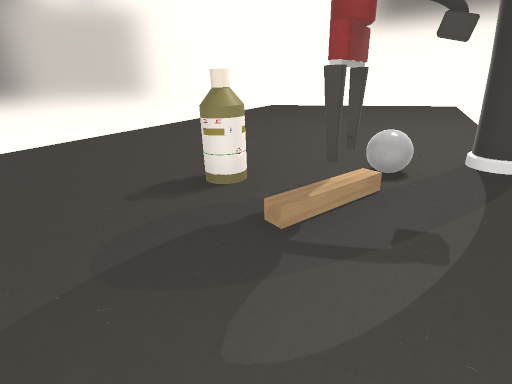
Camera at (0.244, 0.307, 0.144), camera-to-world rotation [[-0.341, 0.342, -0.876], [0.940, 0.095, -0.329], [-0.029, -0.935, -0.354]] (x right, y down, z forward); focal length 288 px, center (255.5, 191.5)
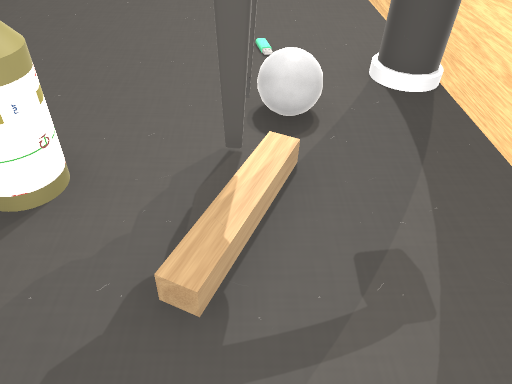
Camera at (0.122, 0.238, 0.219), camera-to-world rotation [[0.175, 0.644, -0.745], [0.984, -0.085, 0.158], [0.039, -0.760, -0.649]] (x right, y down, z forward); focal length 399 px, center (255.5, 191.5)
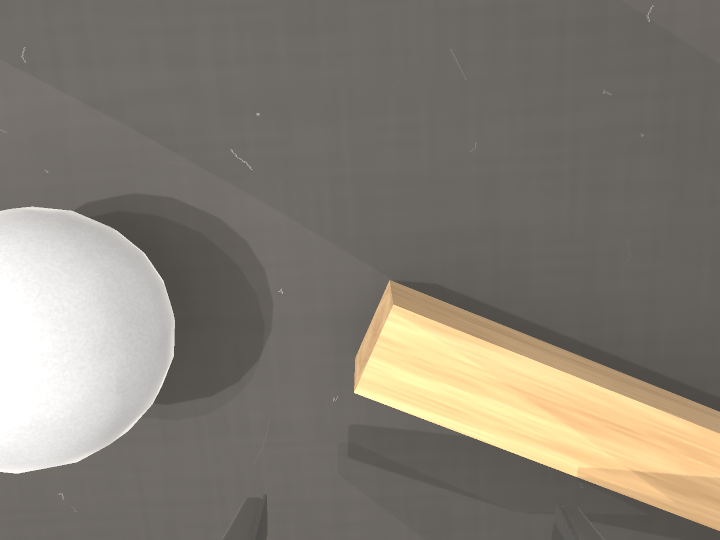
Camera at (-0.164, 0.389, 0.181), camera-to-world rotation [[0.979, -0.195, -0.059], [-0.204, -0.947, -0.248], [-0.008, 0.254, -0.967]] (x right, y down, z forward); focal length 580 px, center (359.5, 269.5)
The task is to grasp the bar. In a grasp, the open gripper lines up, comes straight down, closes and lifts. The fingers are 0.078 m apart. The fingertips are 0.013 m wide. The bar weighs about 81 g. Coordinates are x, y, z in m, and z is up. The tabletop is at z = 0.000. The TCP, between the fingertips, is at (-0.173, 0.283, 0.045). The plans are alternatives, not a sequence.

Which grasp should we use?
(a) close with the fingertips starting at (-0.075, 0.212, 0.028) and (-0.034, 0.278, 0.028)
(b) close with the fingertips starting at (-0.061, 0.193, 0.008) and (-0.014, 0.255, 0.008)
(b)

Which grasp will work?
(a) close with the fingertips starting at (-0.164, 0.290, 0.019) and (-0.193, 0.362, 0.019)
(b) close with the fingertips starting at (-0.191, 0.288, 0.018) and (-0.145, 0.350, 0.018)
(b)

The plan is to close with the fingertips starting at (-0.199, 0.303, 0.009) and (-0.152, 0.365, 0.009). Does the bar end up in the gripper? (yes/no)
no

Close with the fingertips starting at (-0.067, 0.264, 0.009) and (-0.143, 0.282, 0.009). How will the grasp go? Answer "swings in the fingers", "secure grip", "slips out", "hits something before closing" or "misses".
hits something before closing

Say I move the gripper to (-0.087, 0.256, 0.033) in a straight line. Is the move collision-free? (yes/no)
yes

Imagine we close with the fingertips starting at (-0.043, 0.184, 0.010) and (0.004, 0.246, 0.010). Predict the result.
The fingers miss it, and close on air.

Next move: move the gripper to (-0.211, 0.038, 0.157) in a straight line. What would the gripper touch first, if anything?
The bottle
